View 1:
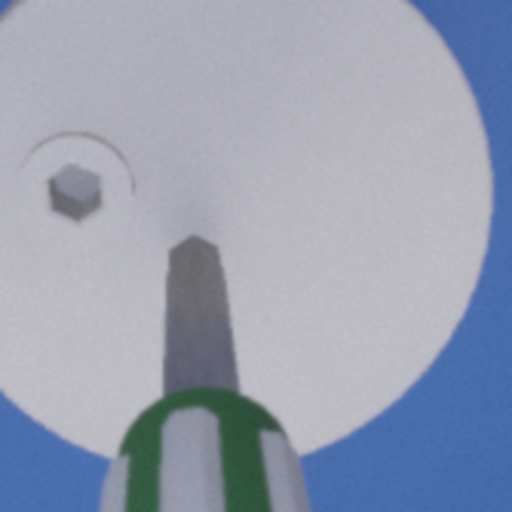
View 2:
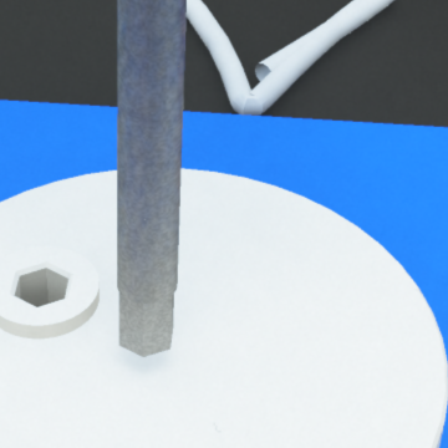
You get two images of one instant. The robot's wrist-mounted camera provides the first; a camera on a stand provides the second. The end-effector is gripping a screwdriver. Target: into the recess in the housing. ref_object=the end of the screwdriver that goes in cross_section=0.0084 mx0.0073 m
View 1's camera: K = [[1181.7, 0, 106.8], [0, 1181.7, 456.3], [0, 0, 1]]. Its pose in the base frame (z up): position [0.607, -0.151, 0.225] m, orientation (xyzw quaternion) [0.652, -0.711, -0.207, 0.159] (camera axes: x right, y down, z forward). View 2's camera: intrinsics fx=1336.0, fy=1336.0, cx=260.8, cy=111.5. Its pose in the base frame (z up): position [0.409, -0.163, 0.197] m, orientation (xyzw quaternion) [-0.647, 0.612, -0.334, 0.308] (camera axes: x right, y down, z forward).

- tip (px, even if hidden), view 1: [194, 261]
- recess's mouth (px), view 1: [74, 195]
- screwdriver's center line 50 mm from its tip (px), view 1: [200, 382]
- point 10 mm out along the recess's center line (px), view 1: [69, 217]
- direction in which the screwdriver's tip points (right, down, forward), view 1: [0.05, -0.42, 0.91]
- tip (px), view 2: [146, 340]
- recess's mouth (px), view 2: [41, 284]
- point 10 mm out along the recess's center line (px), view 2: [38, 233]
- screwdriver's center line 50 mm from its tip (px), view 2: [151, 25]
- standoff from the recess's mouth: 1.0 mm
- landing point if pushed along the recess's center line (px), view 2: [146, 345]
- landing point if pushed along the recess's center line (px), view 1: [194, 258]
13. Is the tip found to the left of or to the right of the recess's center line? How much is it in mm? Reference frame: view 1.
right, 18.2 mm
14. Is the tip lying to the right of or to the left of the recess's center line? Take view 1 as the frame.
right
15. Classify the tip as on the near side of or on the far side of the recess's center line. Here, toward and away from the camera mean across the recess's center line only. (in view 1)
far side
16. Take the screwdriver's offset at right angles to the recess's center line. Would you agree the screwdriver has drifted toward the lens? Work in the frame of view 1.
No
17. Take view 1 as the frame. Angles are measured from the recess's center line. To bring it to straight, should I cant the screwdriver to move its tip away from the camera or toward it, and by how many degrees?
Tip toward the camera, 6°
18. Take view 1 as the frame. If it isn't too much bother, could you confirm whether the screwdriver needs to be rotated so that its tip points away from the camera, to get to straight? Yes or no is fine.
No
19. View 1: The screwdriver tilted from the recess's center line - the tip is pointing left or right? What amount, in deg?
right, 1°
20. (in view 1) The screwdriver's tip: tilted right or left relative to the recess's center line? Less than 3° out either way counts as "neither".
neither
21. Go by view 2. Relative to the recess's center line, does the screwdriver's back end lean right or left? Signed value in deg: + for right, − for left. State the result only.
1
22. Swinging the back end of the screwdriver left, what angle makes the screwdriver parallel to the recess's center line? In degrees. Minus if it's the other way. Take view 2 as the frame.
1
